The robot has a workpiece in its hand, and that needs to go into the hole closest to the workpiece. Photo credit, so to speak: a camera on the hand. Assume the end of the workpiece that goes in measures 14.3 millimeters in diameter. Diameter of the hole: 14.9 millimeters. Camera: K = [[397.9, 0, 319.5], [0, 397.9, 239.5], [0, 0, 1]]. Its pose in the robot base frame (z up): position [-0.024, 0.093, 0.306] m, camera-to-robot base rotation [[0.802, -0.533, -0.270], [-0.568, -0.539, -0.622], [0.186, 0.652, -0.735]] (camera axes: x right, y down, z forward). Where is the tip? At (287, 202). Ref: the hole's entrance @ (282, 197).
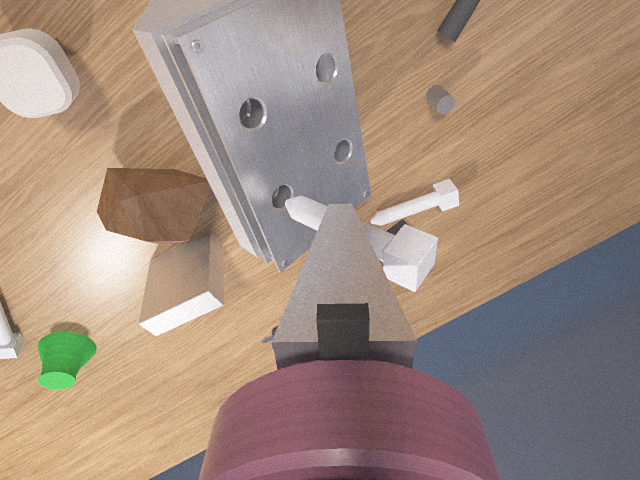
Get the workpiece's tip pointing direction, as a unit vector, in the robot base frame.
[-0.56, 0.36, -0.75]
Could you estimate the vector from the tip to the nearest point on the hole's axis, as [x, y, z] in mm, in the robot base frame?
[1.6, -3.2, -1.8]
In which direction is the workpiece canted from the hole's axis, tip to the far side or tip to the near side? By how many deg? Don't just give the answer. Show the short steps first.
If it were straight, the workpiece would be seen about 45° from end-on
It's seen about 55° from end-on
Its rear end leans 55 - 45 = 10° to the far side, so its tip points to the near side
So: Near side, 10 deg
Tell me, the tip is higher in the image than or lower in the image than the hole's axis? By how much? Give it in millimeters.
Lower, 1.4 mm
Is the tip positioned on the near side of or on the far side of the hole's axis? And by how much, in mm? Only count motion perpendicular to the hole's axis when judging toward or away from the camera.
Near side, 3.7 mm
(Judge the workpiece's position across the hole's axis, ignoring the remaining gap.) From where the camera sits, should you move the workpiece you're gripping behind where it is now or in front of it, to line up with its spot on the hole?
Behind
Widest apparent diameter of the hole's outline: 25 px
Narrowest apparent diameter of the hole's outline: 18 px
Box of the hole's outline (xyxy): [272, 185, 292, 209]
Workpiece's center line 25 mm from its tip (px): (321, 217)
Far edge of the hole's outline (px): (290, 201)
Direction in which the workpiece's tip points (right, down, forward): [-0.79, -0.38, 0.48]
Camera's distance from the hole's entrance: 24.0 cm
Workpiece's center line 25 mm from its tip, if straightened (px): (316, 217)
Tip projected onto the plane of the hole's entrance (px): (277, 197)
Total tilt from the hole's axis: 10 deg
